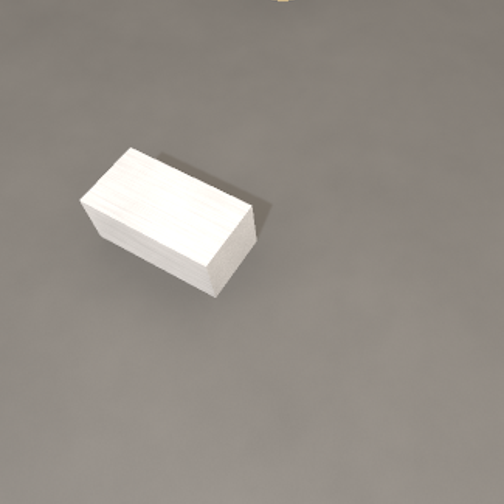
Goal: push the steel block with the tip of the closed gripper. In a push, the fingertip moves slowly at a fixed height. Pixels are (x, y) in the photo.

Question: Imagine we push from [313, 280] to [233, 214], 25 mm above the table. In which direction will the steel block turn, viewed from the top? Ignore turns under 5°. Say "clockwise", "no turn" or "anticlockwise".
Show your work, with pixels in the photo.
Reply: In the photo, it goes mostly left.
The center of mass is at [172, 221]. Projected to the push's height, it's at [168, 209].
The push's line passes above the center of mass.
Pushing left, above the center of mass, turns it counterclockwise.
Answer: anticlockwise
